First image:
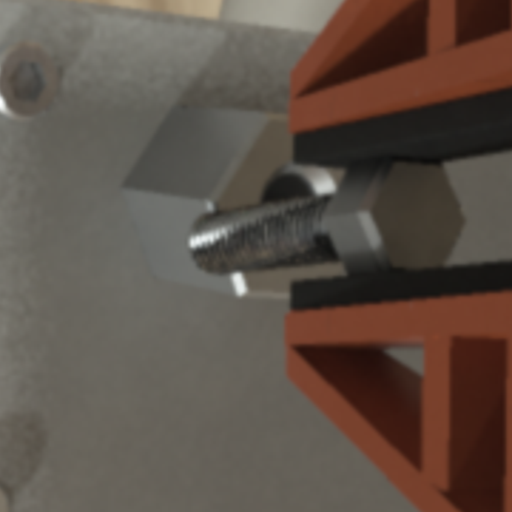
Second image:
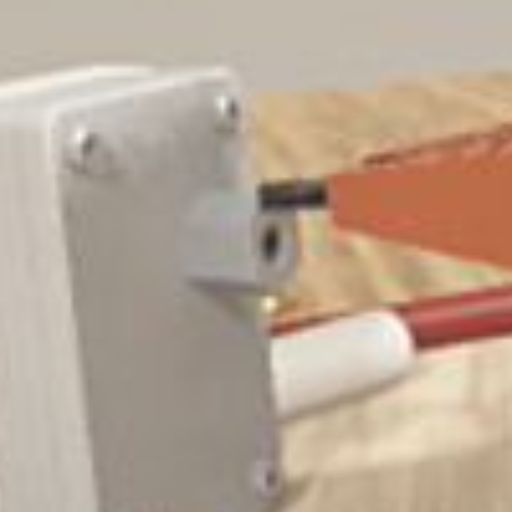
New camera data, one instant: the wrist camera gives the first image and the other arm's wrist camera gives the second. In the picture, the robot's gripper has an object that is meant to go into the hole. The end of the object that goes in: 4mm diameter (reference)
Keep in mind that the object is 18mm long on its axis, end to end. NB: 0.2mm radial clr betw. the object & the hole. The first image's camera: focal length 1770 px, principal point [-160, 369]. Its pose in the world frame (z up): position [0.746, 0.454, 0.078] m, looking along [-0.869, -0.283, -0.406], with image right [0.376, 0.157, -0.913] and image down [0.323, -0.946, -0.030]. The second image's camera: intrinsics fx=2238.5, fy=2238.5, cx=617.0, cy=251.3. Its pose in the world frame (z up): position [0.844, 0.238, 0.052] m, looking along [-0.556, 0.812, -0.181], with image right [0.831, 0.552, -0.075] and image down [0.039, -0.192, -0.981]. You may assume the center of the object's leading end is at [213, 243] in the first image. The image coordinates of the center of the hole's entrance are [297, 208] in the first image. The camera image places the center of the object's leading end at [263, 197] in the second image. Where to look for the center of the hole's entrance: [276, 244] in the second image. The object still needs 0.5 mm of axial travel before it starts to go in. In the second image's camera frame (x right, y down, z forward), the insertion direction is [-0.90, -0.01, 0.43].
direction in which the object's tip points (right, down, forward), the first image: [-0.39, 0.01, 0.92]
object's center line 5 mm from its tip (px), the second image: [301, 195]

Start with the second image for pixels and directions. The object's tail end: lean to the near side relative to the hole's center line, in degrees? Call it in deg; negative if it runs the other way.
-11
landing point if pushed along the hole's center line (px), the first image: [209, 242]
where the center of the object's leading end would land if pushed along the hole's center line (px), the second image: [259, 197]

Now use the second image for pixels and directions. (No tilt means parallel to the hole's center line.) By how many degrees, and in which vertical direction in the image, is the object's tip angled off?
3° down

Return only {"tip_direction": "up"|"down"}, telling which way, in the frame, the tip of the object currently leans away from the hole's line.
{"tip_direction": "down"}
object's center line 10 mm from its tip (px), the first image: [318, 229]

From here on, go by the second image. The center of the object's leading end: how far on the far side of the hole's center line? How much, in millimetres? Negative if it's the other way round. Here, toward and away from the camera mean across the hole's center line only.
-4
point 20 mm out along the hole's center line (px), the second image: [418, 245]

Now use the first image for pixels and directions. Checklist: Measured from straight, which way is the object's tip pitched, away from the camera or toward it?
The tip is pitched 2° away from the camera.

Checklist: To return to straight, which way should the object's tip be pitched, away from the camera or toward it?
The tip should be pitched 2° toward the camera.
